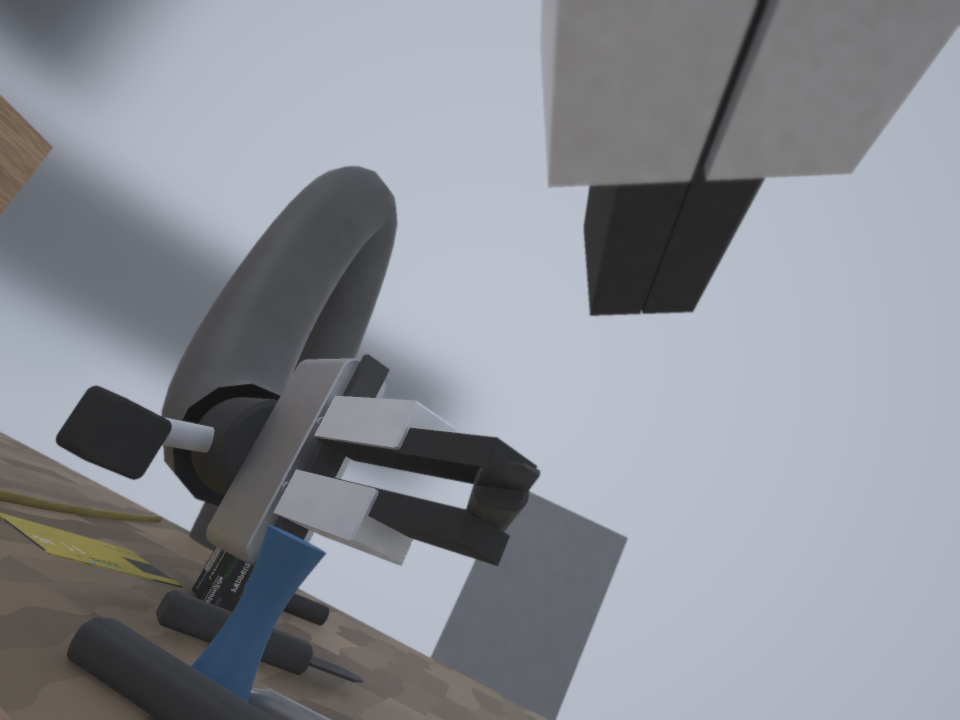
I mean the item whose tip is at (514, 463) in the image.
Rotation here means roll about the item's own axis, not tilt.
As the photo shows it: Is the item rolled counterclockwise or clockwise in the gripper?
Counterclockwise
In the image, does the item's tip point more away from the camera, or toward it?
Toward
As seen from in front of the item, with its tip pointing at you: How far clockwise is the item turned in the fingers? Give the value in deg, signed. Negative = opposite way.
-17
